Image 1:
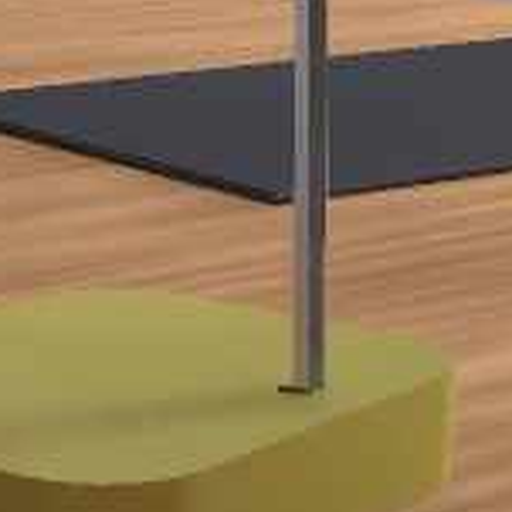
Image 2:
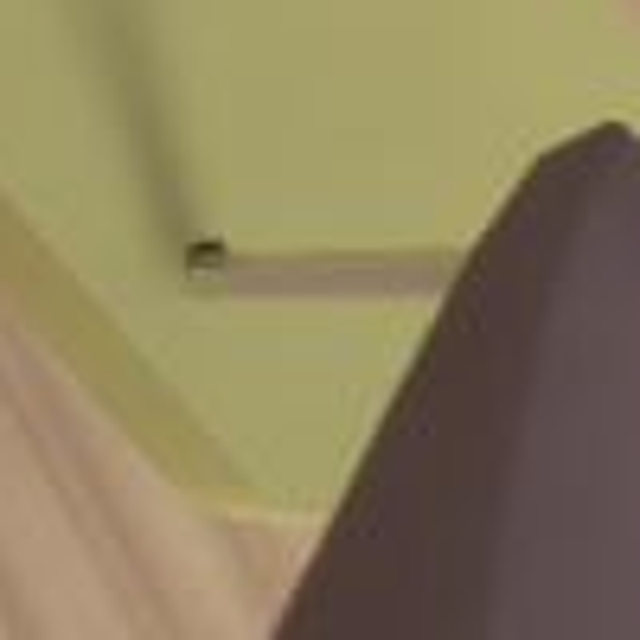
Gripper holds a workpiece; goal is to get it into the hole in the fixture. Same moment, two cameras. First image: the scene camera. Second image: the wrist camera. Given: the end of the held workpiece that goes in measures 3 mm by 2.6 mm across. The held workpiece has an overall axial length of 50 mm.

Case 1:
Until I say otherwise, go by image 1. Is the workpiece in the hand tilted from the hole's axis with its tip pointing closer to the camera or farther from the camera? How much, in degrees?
closer, 10°
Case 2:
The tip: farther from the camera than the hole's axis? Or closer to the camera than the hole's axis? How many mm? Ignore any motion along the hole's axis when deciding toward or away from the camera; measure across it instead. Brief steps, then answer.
Image 1: tip at (309, 389), hole at (294, 389)
Image 2: tip at (196, 278), hole at (208, 260)
Let g be the gap along the axis, d the offset away from image 1's camera, and s the offset to the right in image 1
s ≈ 1.3 mm
In image 1 it looks 0.1 mm out along the axis: 0.96 g + 0.26 d = 0.1
In image 2 it looks -0.8 mm out along the axis: 0.55 g + 0.81 d - 0.21 s = -0.8
Solving: g = 0.3 mm, d = -0.9 mm
So: closer, 0.9 mm
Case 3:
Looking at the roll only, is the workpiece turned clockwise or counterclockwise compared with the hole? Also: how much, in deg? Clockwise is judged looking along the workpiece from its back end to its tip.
Hard to tell from this view: probably between 22° clockwise and 15° counterclockwise. I'd look again from closer, or from another side.
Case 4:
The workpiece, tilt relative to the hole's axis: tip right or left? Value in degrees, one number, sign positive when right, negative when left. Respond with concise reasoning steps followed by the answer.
Tip at (309, 389)
30 mm back along its center line: (310, 35)
If it were straight, that would be at (322, 39)
The difference has a component of 12.0 px left
At about 11.88 px/mm, that's 12.0 / 11.88 = 1.0 mm
Its back end leans asin(1.0 / 30) = 2° that way, so its tip points right
So: 2
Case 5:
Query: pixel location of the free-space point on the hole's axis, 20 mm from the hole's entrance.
(302, 159)
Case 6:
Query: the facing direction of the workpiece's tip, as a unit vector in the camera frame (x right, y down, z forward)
[0.00, 1.00, 0.03]
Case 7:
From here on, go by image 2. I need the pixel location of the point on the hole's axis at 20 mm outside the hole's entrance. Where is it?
(404, 252)
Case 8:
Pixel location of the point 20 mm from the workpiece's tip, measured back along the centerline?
(436, 273)
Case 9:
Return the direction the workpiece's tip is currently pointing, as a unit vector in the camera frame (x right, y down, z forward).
[-0.73, 0.04, 0.68]
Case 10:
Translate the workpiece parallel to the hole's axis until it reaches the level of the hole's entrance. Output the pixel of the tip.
(193, 278)
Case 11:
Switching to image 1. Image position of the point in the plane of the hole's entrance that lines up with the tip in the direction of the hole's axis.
(309, 393)
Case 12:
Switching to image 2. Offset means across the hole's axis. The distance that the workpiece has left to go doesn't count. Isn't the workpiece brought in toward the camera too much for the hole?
Yes
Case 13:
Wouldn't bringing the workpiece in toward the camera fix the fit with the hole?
No
